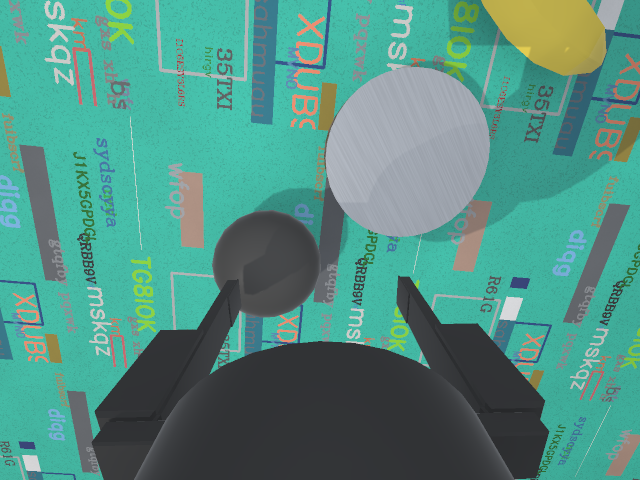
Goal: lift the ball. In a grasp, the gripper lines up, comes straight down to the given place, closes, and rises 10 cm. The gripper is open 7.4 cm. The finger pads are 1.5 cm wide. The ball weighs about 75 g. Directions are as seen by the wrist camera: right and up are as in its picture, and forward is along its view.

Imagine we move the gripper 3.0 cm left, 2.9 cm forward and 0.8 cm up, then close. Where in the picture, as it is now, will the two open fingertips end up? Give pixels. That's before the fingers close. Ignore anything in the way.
(200, 269) and (331, 267)

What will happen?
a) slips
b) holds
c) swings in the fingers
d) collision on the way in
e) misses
b
